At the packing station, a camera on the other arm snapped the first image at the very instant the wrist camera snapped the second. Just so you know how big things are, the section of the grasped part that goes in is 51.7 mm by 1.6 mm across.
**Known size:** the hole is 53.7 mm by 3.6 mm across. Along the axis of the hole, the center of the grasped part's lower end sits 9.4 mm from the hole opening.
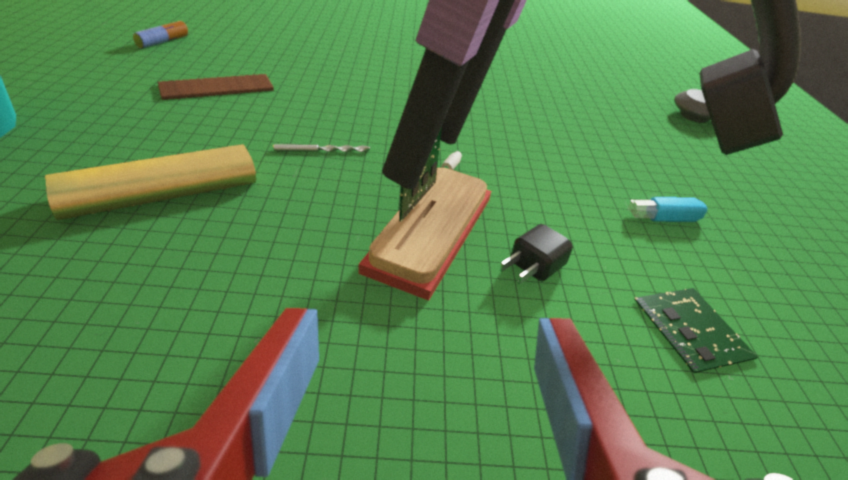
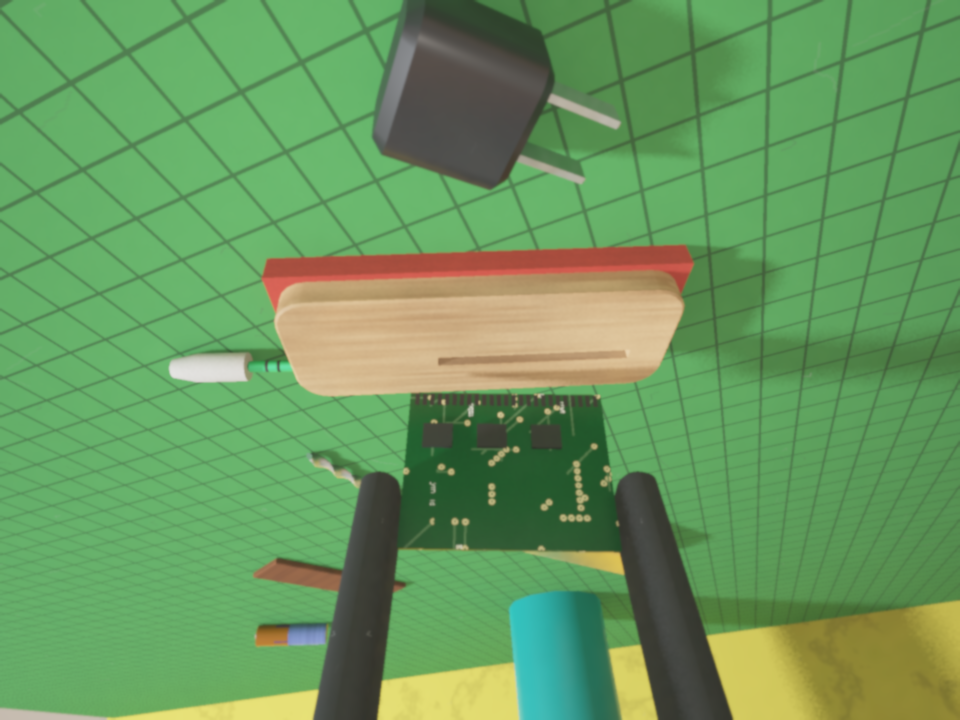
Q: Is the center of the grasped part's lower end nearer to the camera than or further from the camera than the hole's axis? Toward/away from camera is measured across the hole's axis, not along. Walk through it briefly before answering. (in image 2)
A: Image 2: leading end at (505, 394), hole at (534, 357)
Image 1: leading end at (418, 200), hole at (416, 223)
Let g be the gap along the axis, d the offset away from image 2's camera, and s the offset to the right in image 2
s ≈ -9.2 mm
In image 2 it looks 8.7 mm out along the axis: 0.79 g + 0.61 d + 0.02 s = 8.7
In image 1 it looks -0.7 mm across the axis (right is positive): -0.98 d - 0.18 s = -0.7
Solving: g = 9.4 mm, d = 2.4 mm
Answer: further

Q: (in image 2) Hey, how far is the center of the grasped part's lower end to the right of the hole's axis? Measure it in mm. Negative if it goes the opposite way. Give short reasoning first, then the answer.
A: Leading end at (505, 394), hole at (534, 357)
Gap along the axis ≈ 9.4 mm
Pushed straight in, it lands at (502, 367)
Its miss has a component of 32.7 px to the left
Scale that way ≈ 3.55 px/mm
Offset = 32.7 / 3.55 = 9.2 mm
Answer: -9.2

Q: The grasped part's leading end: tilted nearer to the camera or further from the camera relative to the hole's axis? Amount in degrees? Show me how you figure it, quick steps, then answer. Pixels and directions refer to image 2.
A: If it were straight, the grasped part would be seen about 55° from end-on
It's seen about 59° from end-on
Its tail end leans 59 - 55 = 4° further from the camera, so its leading end points nearer to the camera
Answer: nearer, 4 degrees

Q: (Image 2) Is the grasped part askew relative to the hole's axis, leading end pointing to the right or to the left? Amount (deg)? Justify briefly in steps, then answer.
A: Leading end at (505, 394)
30 mm back along its center line: (508, 500)
If it were straight, that would be at (516, 497)
The difference has a component of 9.5 px to the left
At about 4.14 px/mm, that's 9.5 / 4.14 = 2.3 mm
Its tail end leans asin(2.3 / 30) = 4° that way, so its leading end points to the right
Answer: right, 4 degrees

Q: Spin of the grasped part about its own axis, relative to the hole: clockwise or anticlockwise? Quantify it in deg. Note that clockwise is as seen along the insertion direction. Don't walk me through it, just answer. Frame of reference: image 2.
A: 0 degrees
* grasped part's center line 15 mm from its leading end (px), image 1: (420, 178)
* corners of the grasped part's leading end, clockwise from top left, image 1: (433, 182), (435, 183), (401, 221), (399, 220)
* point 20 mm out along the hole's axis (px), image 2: (543, 418)
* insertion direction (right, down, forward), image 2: [-0.06, -0.78, 0.62]
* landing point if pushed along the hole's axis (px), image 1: (416, 213)

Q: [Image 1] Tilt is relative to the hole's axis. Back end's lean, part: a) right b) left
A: b

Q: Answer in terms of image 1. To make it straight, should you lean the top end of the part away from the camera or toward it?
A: toward

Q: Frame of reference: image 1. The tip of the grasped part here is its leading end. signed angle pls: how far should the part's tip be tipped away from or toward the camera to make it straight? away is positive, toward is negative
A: +5°

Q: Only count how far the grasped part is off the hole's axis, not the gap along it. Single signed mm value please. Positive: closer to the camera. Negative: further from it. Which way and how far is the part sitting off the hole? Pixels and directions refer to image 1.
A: -9.5

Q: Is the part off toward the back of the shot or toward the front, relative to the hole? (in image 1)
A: Toward the back
